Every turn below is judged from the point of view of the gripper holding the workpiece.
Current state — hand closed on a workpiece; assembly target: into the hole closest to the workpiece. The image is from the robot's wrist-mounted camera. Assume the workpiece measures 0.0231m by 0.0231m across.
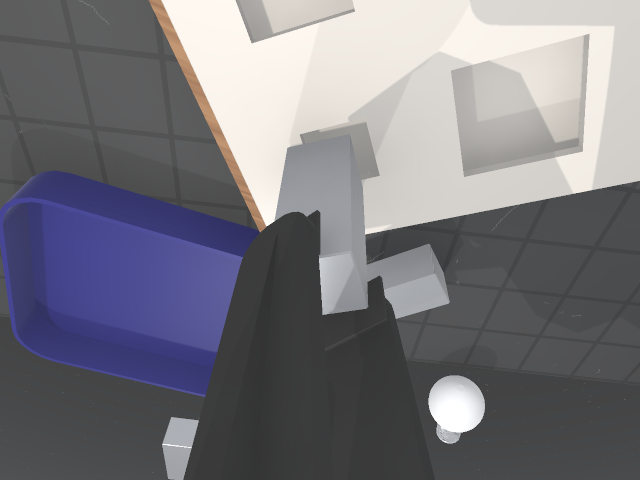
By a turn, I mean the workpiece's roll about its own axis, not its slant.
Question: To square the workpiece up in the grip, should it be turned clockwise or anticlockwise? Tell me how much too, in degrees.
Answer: 23.2° anticlockwise
